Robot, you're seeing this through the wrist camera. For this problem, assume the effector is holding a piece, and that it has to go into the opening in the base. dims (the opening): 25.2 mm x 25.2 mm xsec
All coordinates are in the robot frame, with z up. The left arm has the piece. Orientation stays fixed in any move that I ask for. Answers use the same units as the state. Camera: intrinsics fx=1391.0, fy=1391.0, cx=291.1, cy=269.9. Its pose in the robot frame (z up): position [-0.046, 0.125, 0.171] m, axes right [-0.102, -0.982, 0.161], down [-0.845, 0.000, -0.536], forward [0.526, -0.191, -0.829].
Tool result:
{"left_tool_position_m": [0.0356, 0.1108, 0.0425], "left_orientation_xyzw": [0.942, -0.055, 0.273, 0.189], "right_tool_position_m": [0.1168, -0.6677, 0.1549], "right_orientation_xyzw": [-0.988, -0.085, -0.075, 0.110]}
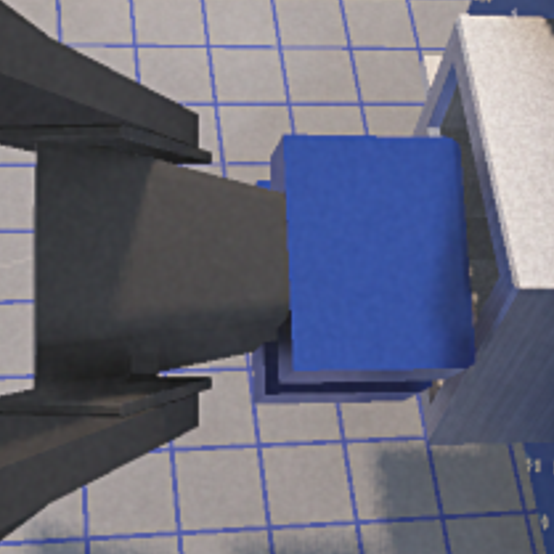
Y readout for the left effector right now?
0.1108
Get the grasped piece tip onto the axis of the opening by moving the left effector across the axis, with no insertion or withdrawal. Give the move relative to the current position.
[0.0052, 0.0000, -0.0002]
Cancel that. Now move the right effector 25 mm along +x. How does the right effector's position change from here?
[0.0250, 0.0000, 0.0000]
